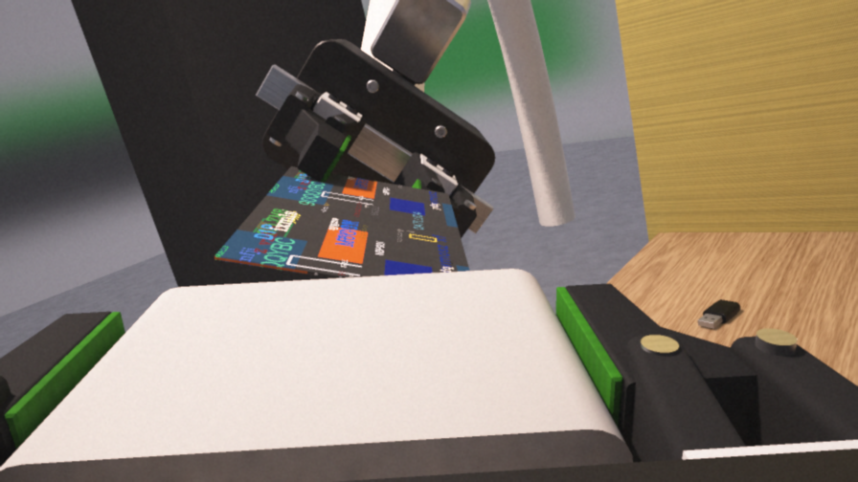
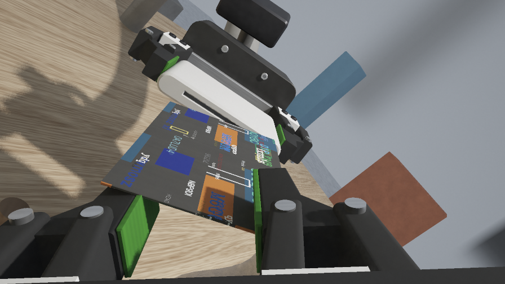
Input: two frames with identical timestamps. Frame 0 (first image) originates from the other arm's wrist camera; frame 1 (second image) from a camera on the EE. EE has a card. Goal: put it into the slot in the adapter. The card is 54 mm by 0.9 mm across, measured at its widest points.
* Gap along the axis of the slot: 8.3 mm
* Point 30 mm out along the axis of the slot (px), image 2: (227, 142)
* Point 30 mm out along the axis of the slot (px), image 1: (339, 248)

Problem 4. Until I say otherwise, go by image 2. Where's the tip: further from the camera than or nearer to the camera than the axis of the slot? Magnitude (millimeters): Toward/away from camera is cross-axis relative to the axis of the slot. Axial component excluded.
2.6 mm nearer

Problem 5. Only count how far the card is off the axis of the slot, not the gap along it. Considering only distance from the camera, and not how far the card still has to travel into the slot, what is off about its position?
It is too close to the camera
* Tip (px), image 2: (223, 121)

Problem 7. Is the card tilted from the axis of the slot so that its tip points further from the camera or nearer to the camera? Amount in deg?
0.0 degrees
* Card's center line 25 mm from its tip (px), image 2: (219, 138)
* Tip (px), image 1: (348, 278)

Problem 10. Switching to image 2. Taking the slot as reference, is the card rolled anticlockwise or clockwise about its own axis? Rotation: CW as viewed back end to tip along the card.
Anticlockwise
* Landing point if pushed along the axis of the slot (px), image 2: (224, 117)
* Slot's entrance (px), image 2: (230, 122)

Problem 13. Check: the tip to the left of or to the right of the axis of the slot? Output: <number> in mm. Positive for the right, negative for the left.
-3.5

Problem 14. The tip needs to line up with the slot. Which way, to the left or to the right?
Right
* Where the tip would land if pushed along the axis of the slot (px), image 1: (344, 295)

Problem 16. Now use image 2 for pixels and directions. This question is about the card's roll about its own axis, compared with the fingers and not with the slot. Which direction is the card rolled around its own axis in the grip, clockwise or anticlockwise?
Clockwise
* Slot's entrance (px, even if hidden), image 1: (323, 301)
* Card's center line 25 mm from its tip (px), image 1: (357, 239)

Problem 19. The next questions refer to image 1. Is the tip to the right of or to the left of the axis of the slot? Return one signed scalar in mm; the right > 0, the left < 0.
3.7

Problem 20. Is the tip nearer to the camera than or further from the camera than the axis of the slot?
Nearer

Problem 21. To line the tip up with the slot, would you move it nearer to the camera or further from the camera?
Further
